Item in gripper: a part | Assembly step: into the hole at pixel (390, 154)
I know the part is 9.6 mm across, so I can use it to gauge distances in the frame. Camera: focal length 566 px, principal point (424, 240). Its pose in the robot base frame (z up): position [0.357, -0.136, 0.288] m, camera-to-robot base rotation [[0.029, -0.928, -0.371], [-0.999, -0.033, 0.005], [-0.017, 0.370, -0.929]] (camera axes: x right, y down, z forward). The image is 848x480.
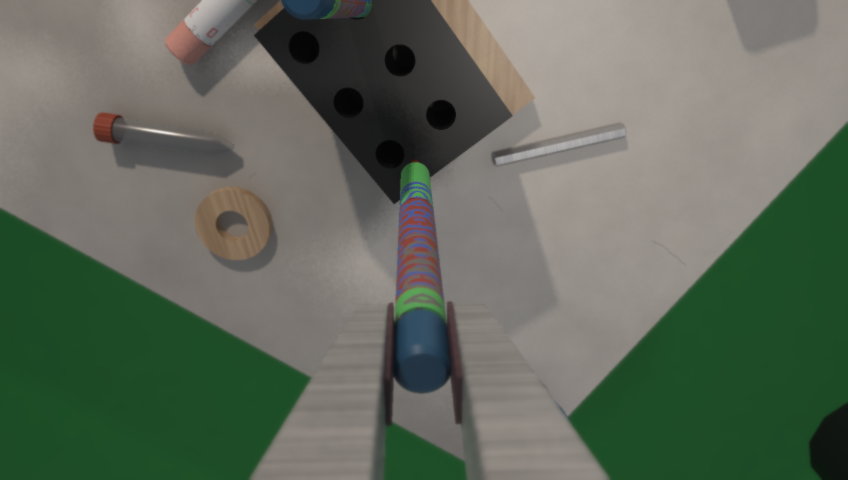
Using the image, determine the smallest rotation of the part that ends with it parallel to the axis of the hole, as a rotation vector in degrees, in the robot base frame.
[-2, 2, 0]
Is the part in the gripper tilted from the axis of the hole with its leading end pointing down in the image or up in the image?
up
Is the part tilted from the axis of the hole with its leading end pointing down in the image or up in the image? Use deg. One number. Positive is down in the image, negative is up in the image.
-2
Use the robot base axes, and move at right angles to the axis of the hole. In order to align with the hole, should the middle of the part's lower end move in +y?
yes
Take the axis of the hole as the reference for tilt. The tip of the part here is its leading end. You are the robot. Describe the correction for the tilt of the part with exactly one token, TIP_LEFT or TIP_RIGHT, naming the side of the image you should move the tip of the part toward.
TIP_RIGHT
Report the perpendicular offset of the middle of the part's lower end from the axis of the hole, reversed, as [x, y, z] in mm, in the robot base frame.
[0.2, 9.5, 0.0]
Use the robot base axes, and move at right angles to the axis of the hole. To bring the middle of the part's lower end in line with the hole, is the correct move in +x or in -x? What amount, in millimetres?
0 mm
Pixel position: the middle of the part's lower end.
(414, 159)
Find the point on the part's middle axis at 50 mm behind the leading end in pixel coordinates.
(416, 206)
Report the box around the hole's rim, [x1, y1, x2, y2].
[375, 139, 404, 168]
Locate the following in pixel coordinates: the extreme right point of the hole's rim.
(404, 154)
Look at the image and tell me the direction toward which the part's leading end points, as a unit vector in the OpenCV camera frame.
[-0.02, -0.40, 0.92]
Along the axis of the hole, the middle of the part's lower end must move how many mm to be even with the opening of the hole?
Hard to tell from nearly end-on: probably 0 to 23 mm. A look from the side would settle it.
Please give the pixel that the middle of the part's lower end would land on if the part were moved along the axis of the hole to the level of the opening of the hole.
(415, 155)
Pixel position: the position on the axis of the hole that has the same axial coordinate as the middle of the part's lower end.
(388, 158)
